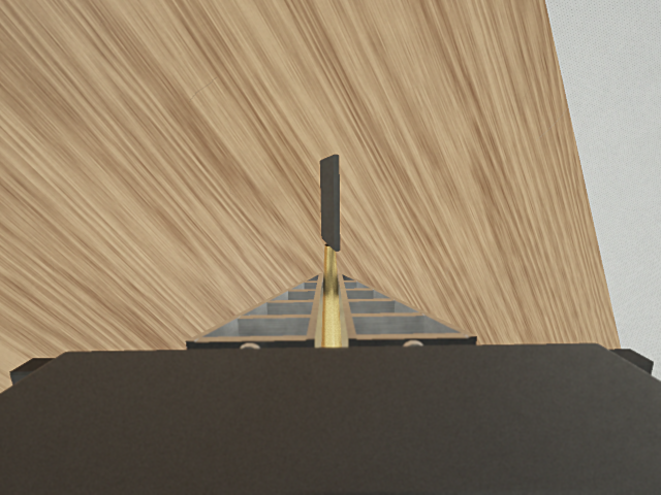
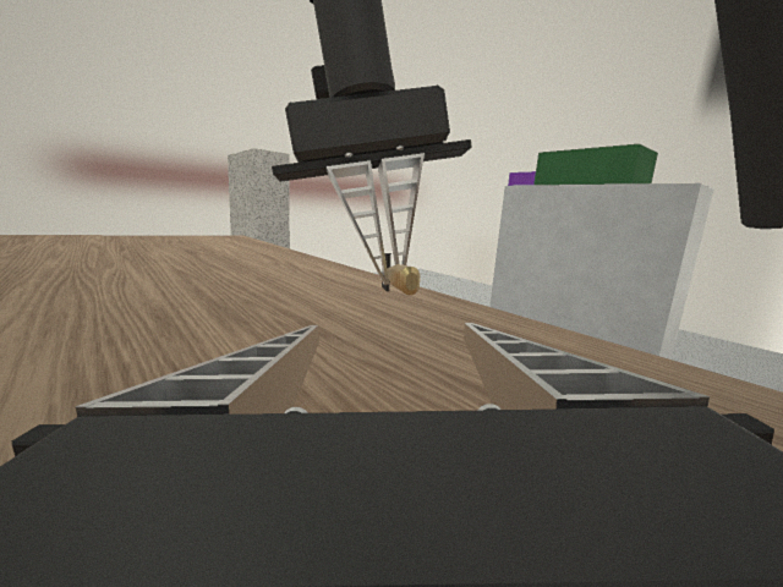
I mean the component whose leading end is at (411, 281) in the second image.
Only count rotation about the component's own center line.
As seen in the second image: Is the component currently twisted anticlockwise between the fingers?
No
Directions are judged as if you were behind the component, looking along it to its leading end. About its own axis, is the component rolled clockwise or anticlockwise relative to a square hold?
Anticlockwise
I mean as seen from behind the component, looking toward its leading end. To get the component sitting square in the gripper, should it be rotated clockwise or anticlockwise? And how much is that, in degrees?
12° clockwise
